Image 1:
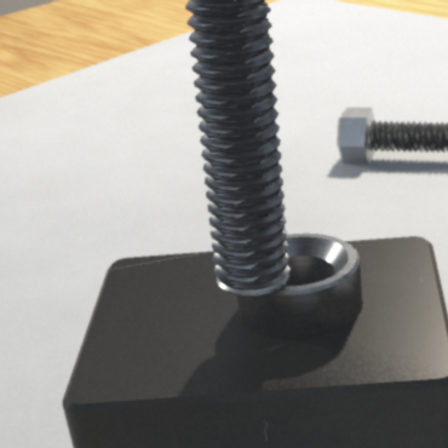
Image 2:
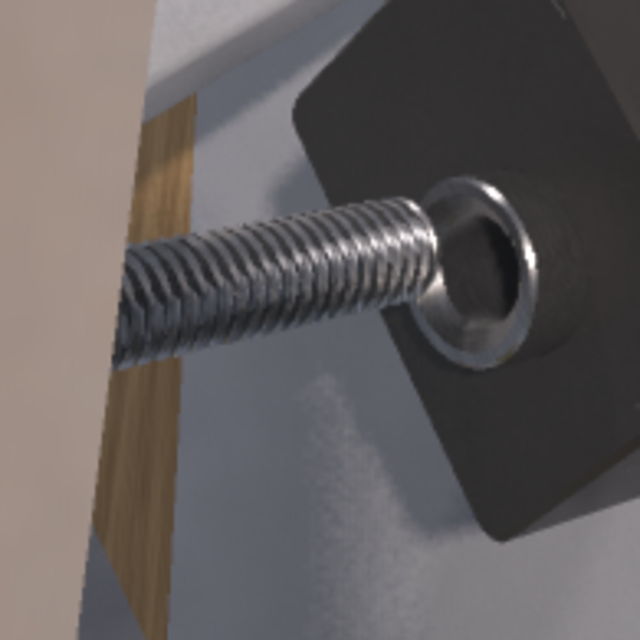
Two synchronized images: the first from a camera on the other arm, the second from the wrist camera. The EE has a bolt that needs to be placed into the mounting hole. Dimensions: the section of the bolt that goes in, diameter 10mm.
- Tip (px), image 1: (253, 280)
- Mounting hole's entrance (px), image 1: (296, 260)
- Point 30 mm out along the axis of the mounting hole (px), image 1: (273, 42)
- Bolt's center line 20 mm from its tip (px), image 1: (239, 135)
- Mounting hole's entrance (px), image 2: (463, 273)
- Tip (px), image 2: (404, 248)
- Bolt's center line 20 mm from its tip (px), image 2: (238, 282)
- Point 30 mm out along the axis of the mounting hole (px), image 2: (195, 325)
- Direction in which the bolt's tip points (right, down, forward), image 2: [0.69, -0.05, 0.72]
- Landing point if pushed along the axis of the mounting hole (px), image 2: (407, 247)
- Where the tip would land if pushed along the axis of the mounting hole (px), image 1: (253, 282)
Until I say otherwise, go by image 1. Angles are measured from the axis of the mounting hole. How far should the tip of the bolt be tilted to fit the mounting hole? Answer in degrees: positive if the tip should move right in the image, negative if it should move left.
+2°
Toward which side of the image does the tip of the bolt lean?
Left
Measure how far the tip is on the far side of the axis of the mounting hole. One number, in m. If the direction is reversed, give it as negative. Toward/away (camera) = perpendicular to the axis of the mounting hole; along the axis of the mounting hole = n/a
-0.0047
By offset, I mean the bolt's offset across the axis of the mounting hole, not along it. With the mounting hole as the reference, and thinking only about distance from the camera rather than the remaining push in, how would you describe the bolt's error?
Closer to the camera than the target
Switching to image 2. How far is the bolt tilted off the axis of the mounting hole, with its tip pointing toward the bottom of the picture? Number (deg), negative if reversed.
-1
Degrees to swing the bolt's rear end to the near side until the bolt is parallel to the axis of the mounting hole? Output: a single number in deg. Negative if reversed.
-2
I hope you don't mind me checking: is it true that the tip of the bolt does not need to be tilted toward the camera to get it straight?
No
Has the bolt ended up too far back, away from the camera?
Yes
